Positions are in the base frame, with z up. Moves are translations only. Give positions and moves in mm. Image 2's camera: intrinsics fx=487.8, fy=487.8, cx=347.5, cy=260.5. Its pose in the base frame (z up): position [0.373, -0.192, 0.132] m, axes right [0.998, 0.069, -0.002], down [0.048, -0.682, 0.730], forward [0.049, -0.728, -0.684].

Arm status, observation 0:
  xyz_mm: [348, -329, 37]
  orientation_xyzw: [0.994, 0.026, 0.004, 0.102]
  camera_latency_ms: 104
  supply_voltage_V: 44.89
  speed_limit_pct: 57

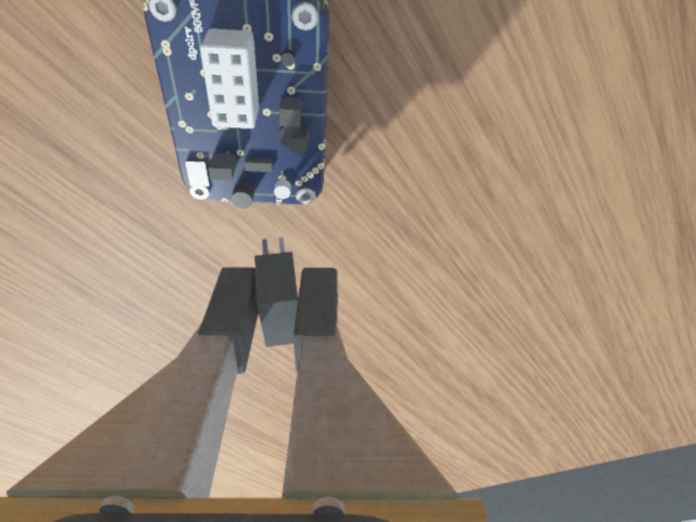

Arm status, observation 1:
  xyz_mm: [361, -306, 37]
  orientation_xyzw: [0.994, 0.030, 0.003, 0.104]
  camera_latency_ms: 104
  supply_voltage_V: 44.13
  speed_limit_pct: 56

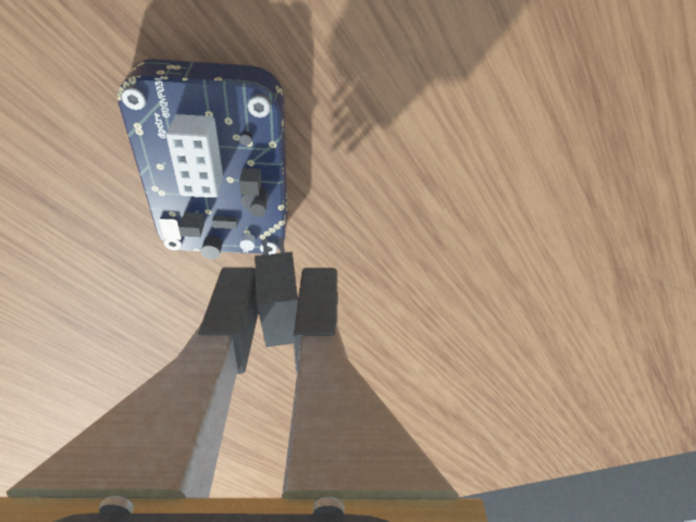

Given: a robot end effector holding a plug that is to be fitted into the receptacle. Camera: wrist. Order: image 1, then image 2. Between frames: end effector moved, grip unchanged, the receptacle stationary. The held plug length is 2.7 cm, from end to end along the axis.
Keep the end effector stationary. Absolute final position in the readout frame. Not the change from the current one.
[361, -306, 37]

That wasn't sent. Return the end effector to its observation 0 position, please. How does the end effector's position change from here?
[-13, -23, 0]
